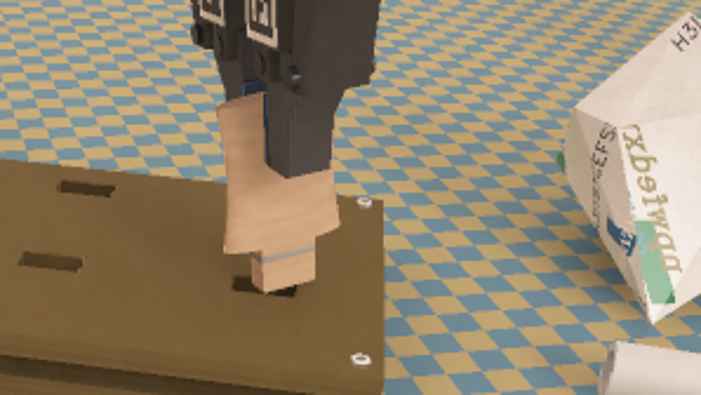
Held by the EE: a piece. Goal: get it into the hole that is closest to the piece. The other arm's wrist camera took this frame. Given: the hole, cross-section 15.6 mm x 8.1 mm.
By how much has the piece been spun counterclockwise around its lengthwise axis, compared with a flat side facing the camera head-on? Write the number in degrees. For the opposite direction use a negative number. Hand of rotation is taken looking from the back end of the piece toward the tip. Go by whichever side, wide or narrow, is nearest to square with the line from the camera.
26
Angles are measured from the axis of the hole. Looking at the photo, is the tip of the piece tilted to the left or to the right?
To the right.
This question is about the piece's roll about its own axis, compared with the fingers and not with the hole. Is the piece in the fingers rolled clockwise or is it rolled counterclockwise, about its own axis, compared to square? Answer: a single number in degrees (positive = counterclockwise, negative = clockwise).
3
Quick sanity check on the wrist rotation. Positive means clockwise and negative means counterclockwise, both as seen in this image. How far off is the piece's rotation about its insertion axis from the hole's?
-30°
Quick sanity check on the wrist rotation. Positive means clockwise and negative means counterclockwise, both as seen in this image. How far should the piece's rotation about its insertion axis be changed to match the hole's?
30°
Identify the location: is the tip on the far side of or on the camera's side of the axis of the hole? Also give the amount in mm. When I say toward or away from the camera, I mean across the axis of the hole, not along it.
0 mm
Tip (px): (283, 282)
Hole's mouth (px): (264, 285)
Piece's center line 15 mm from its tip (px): (281, 221)
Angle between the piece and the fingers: 0 degrees
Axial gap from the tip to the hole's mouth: 2 mm
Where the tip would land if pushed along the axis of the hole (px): (282, 288)
